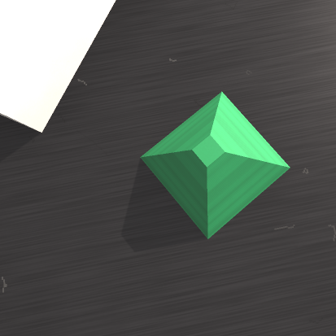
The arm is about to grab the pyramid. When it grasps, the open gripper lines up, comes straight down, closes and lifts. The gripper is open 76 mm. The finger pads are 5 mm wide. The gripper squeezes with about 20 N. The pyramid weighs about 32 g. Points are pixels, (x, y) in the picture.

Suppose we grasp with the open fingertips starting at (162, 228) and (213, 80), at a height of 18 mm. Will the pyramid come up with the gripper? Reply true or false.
false
